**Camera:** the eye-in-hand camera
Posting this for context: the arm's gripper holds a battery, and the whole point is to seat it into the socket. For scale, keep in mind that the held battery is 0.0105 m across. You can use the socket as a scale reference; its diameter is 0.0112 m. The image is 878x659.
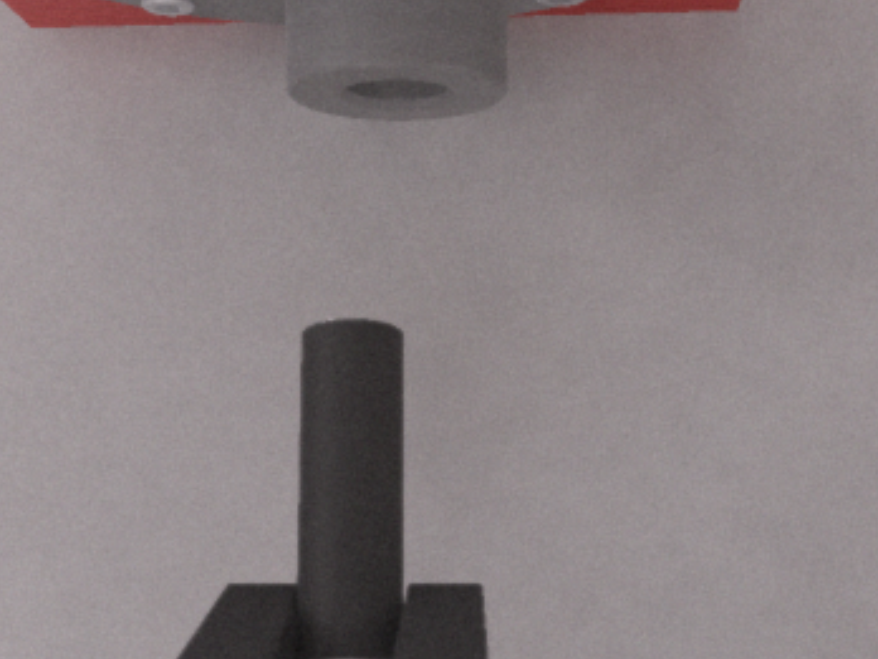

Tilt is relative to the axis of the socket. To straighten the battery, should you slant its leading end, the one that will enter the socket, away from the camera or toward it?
toward
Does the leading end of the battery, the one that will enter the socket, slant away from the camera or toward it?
away
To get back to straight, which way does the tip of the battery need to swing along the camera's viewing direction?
Toward the camera
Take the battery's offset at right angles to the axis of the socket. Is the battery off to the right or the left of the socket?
It's off to the left.
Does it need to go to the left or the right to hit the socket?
right
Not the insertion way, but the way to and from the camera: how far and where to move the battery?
8.3 mm farther from the camera
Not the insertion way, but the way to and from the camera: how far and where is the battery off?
8.3 mm too close to the camera
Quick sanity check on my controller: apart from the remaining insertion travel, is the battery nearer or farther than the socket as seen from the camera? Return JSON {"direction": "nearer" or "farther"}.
{"direction": "nearer"}
